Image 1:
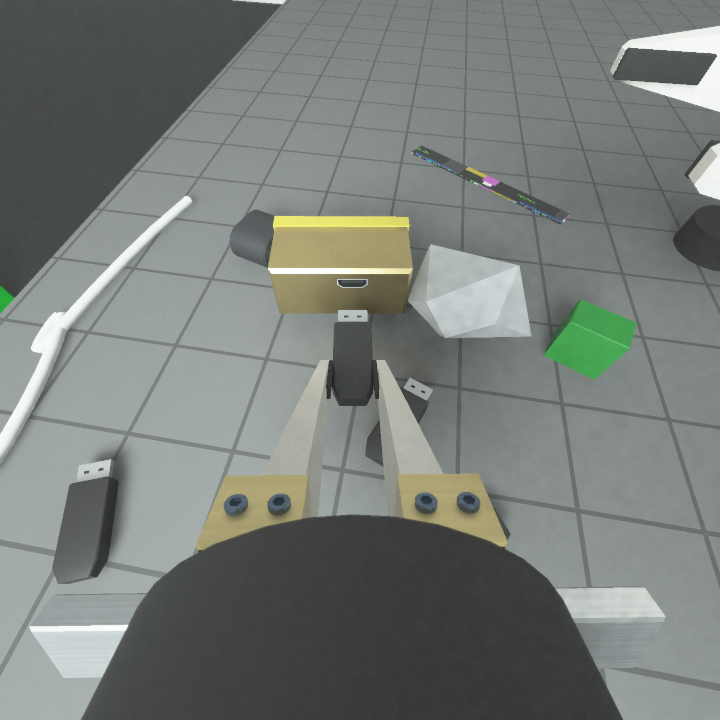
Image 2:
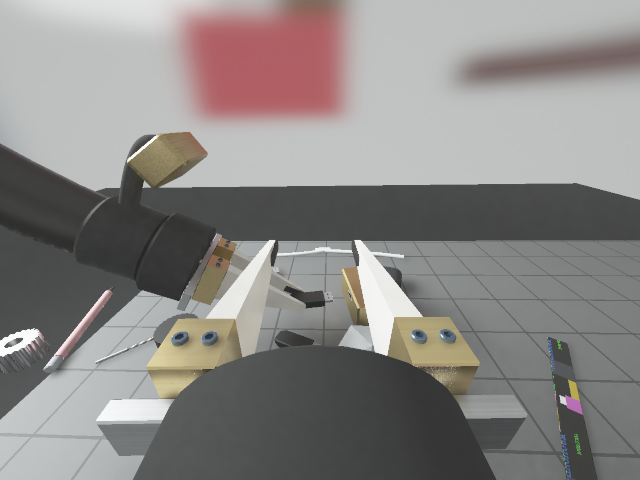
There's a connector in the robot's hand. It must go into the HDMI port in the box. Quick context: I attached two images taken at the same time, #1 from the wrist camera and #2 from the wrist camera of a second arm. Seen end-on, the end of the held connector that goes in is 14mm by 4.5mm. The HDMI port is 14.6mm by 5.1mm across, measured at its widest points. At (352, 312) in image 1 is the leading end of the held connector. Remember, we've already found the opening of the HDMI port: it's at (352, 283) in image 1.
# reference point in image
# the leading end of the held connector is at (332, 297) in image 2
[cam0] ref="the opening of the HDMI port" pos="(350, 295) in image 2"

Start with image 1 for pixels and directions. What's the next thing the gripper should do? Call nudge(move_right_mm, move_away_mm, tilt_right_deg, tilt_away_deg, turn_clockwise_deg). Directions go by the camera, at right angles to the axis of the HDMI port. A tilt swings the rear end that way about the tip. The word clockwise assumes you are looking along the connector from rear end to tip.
nudge(-0.1, 0.2, 0, 0, 0)
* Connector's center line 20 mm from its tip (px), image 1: (352, 346)
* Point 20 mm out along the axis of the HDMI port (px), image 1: (352, 313)
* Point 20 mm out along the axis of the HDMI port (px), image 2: (331, 297)
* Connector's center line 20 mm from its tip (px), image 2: (313, 299)
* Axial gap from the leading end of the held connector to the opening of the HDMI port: 19.9 mm
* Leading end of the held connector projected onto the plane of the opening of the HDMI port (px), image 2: (350, 295)
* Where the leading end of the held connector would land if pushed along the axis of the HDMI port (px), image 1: (352, 283)
